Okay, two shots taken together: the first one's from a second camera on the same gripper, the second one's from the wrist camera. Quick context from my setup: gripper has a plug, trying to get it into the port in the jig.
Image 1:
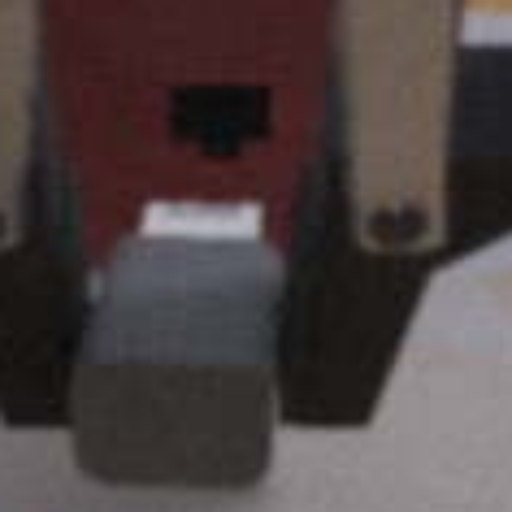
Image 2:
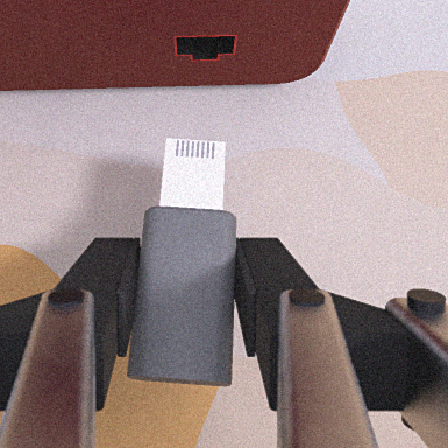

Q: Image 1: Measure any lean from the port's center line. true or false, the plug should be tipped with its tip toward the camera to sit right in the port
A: true
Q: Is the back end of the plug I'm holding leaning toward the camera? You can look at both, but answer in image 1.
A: Yes.
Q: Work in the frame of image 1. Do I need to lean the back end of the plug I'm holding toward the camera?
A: No.
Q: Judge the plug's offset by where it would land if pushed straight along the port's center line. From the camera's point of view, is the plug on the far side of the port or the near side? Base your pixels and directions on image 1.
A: The far side
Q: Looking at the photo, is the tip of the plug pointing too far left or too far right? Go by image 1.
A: It's pointing too far right.
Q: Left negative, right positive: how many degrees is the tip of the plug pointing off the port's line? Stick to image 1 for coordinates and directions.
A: 4.7°
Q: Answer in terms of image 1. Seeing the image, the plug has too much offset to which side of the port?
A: The left
